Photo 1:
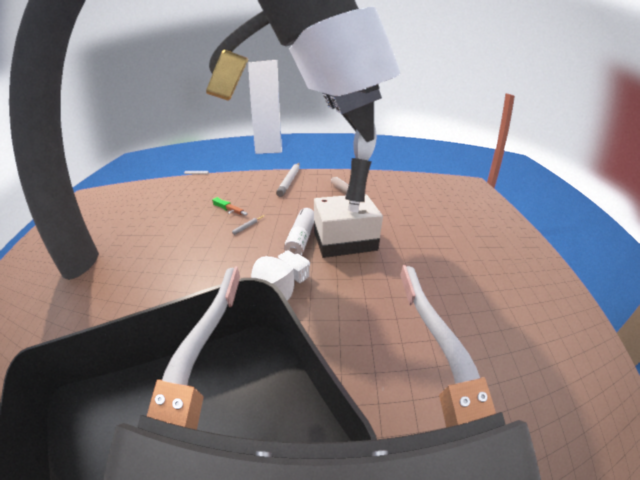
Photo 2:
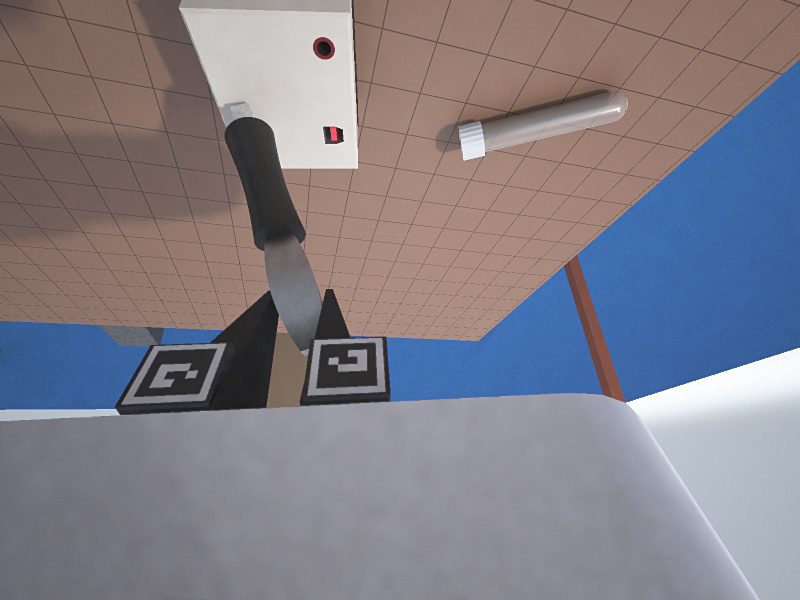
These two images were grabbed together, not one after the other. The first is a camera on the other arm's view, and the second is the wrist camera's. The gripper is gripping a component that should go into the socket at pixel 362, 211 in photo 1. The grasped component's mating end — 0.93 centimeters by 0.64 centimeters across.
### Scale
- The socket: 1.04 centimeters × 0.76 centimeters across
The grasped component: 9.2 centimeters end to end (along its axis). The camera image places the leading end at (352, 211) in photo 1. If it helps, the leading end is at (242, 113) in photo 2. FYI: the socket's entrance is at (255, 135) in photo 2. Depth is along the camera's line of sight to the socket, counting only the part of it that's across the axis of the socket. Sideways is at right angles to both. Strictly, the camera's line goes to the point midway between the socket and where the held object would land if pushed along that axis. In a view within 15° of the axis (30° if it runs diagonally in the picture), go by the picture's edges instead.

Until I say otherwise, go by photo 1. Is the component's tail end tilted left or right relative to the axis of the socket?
Right
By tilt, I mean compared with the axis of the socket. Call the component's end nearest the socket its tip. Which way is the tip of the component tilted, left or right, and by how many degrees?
Left, 6 degrees
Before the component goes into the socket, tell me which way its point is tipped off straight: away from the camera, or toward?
Toward
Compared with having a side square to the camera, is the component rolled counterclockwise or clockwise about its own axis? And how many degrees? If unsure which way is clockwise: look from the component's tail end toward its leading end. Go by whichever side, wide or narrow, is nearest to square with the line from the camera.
Hard to tell from this view: probably between 1° clockwise and 49° counterclockwise. I'd look again from closer, or from another side.
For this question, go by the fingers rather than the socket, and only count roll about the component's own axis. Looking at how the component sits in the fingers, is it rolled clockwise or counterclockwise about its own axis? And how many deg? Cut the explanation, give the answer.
2° clockwise
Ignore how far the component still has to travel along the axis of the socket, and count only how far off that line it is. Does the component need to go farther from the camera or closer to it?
Farther from the camera, by 5.0 mm.
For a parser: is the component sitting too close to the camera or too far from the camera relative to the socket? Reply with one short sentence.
It is too close to the camera.
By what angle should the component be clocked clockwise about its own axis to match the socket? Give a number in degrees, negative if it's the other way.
0
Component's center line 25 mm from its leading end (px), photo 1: (357, 186)
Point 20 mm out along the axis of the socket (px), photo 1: (364, 193)
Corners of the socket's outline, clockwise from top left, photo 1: (356, 210), (366, 209), (368, 213), (359, 214)
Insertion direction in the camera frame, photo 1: [0.01, 0.81, 0.58]
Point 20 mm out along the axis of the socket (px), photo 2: (249, 172)
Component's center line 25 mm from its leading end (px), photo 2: (260, 170)
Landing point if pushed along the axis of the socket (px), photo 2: (243, 109)
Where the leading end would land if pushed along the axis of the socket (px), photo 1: (352, 213)
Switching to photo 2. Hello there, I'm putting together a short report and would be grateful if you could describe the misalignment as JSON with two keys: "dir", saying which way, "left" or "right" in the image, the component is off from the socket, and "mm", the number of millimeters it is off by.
{"dir": "left", "mm": 5.5}
